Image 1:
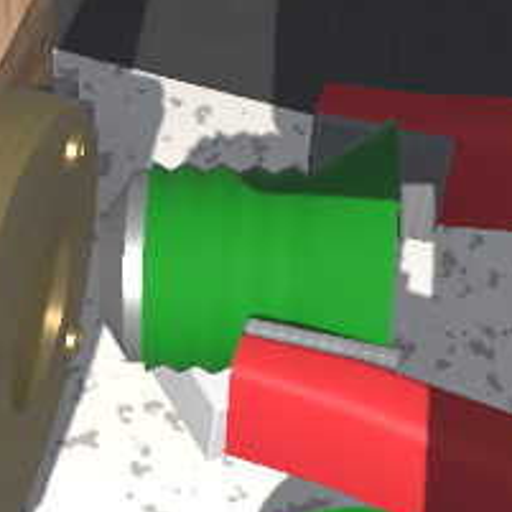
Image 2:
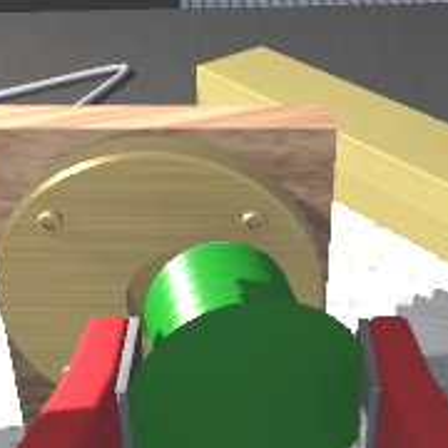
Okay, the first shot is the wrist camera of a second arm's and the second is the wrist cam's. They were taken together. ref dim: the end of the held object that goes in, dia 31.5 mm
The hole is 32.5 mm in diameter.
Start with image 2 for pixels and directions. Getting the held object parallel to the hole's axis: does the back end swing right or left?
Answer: left
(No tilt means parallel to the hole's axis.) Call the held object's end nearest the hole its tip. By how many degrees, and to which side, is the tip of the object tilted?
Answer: 11° to the left
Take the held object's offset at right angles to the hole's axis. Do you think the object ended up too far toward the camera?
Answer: Yes
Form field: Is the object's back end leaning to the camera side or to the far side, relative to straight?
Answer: The back end leans 6° to the camera side.
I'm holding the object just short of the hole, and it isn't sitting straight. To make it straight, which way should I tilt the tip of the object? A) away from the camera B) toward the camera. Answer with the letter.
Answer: B
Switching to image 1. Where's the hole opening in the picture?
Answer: (41, 323)
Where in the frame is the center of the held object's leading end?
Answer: (105, 266)
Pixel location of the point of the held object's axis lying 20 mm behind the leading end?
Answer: (224, 270)
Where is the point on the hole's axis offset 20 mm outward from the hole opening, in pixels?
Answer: (152, 352)
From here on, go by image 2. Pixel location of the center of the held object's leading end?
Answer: (213, 291)
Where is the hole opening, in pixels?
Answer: (189, 303)
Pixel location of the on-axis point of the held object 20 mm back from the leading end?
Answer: (228, 336)
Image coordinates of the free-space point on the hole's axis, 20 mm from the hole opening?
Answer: (185, 353)
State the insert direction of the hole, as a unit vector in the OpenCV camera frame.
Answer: [0.00, -0.57, 0.82]
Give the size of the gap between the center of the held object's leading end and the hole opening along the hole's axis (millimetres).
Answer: 9.2
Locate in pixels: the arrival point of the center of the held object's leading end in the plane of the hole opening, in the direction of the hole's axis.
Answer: (214, 269)
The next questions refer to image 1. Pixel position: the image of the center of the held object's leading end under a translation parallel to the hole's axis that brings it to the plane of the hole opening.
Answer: (52, 252)
